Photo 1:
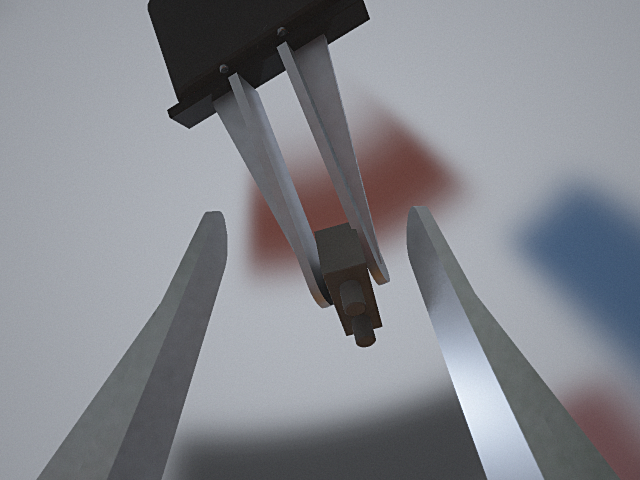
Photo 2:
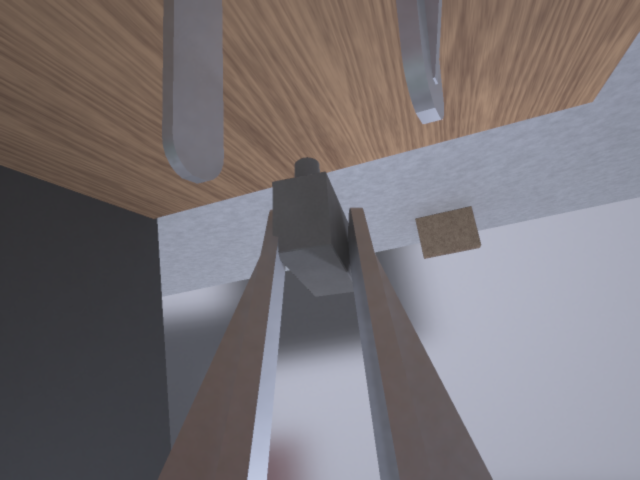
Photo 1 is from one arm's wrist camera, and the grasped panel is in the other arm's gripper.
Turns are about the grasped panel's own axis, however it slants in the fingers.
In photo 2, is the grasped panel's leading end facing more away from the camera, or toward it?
Away

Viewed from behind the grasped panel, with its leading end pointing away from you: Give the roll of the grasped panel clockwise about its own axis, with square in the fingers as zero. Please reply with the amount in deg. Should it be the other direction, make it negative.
-14

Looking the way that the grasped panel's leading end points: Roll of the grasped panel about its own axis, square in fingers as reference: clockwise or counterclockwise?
Counterclockwise
